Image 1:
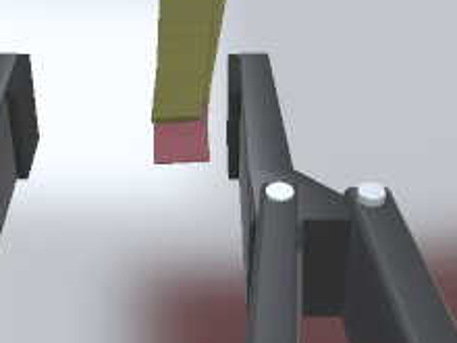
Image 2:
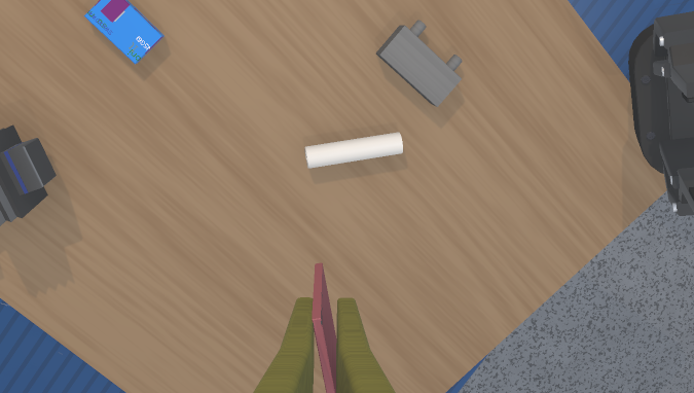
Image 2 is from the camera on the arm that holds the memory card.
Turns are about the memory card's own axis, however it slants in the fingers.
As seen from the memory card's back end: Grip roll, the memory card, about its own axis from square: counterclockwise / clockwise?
counterclockwise
